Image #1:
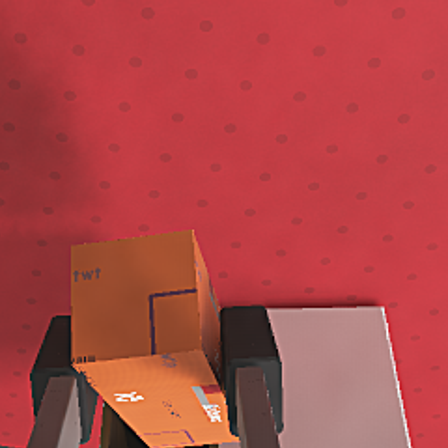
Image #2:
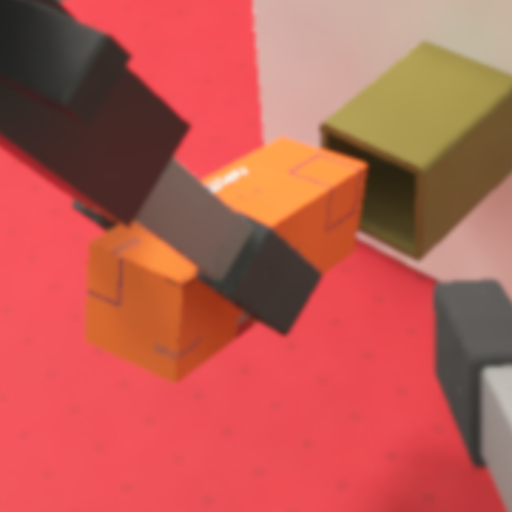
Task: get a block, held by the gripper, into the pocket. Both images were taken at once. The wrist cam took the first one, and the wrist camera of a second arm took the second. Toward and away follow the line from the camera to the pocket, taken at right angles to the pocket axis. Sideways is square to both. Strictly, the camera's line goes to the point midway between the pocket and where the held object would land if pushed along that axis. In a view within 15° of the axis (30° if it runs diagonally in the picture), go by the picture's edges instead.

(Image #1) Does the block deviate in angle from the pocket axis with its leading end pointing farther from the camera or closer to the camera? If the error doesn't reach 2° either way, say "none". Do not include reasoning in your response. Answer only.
farther

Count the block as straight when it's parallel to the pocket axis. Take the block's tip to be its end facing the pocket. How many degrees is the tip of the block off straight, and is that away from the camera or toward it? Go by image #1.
17°, away from the camera
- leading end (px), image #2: x=318, y=193

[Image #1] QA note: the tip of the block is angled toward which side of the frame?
Right

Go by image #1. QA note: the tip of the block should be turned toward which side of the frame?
Left
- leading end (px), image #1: x=194, y=399
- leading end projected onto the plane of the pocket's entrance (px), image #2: x=339, y=175
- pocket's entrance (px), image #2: x=370, y=192
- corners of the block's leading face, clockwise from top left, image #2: x=282, y=136, x=366, y=164, x=354, y=251, x=273, y=221
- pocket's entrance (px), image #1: x=159, y=415

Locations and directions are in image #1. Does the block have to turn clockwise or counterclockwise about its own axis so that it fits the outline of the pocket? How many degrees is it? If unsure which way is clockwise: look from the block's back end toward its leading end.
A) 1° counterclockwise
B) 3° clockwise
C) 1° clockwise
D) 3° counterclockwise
B

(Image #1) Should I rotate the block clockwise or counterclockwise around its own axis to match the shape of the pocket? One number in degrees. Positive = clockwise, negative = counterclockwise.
+3
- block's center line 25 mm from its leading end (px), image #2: x=259, y=231
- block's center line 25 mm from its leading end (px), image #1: x=177, y=370
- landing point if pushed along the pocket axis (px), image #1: x=195, y=417
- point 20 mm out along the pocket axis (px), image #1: x=154, y=369

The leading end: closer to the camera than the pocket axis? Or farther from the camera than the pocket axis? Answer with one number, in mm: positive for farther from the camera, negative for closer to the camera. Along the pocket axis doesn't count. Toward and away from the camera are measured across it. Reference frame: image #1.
-1.5
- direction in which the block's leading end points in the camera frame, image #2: [0.58, -0.31, 0.75]
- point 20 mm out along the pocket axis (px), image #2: x=317, y=240

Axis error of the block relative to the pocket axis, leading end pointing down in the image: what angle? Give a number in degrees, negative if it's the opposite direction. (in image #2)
+5

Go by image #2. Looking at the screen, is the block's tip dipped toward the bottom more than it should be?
Yes

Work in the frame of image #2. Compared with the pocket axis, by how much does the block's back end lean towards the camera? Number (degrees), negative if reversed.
+19

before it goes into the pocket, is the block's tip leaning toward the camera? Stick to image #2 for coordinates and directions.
no
